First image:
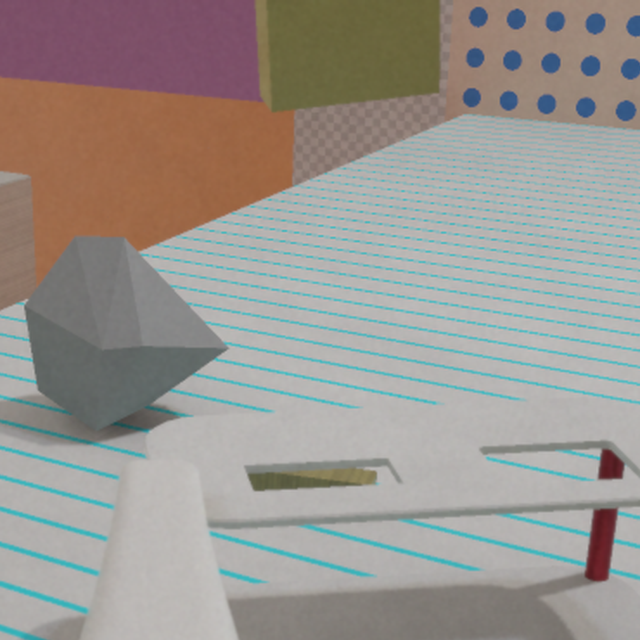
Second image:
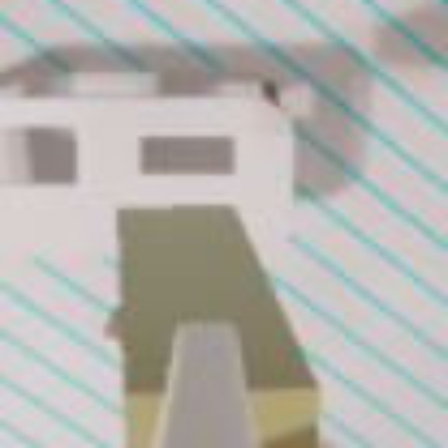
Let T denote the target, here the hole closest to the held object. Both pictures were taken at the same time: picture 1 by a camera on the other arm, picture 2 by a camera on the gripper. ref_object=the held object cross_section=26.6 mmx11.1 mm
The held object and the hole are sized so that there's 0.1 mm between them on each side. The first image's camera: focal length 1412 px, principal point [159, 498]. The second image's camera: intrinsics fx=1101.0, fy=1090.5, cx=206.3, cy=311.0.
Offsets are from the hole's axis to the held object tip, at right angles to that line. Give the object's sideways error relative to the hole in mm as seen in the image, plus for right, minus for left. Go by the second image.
-1.6 mm
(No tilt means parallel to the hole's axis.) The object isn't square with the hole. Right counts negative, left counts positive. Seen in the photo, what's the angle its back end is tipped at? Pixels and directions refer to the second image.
-5°
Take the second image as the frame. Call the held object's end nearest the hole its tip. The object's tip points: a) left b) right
a
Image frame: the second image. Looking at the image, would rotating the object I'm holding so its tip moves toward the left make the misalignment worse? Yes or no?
Yes
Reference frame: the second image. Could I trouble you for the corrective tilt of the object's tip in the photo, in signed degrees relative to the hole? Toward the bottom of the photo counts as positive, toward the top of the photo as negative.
-4°
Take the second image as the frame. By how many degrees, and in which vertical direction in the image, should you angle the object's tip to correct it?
4° up
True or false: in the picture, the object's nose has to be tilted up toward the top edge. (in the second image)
True
